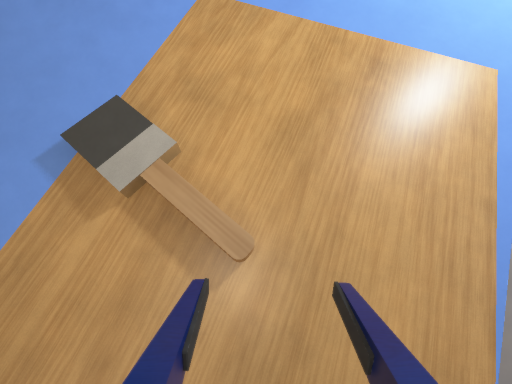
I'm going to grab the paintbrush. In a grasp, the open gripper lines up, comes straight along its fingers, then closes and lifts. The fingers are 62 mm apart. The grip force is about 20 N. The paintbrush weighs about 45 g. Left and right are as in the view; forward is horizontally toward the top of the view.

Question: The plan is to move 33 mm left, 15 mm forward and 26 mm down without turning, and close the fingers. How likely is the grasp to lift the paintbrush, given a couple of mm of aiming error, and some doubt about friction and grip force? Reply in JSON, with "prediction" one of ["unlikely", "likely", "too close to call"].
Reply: {"prediction": "unlikely"}

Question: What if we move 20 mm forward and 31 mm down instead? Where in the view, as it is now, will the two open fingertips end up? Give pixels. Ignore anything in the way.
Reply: [218, 254] and [314, 256]

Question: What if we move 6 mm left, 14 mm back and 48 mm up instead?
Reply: [161, 327] and [365, 332]

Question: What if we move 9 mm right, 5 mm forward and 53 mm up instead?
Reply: [213, 260] and [410, 265]

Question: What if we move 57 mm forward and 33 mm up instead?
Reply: [207, 152] and [339, 156]

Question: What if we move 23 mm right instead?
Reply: [254, 285] and [377, 288]
